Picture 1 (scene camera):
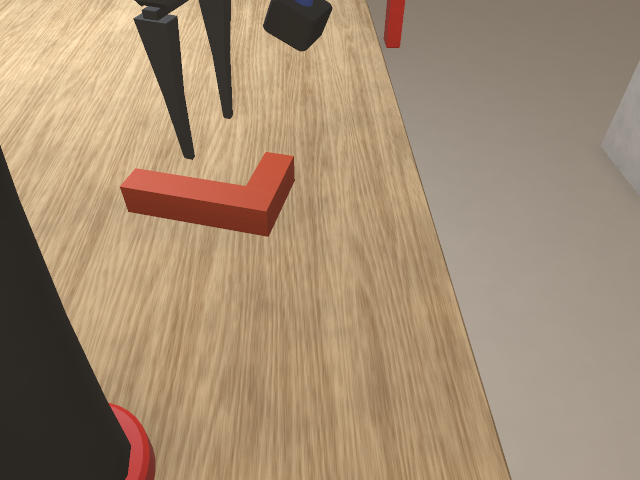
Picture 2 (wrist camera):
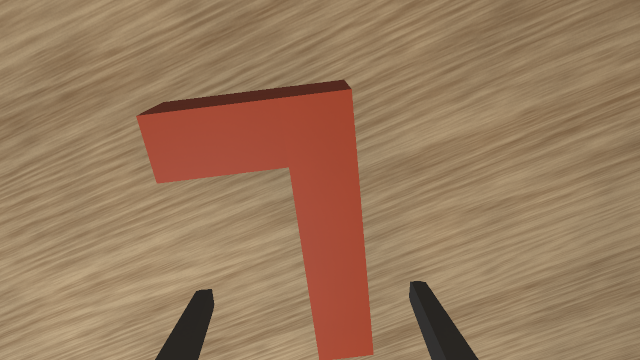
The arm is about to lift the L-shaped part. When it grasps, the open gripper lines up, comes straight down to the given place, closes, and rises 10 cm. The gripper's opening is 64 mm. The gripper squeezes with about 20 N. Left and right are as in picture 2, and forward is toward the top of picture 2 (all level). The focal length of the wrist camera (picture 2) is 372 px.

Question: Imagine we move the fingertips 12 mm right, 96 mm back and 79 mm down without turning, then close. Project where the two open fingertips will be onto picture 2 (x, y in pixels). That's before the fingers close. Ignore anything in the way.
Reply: [279, 337] and [382, 333]

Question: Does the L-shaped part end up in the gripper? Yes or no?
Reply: No

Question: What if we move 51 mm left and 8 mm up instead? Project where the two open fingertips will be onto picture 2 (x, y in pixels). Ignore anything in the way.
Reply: [33, 319] and [249, 311]

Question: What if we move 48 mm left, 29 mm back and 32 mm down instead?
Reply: [123, 304] and [273, 298]

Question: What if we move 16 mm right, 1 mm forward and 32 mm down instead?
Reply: [271, 241] and [428, 235]

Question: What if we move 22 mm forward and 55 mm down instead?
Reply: [236, 172] and [381, 168]

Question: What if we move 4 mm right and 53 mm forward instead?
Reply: [209, 138] and [442, 132]

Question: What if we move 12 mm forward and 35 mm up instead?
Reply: [171, 356] and [454, 344]
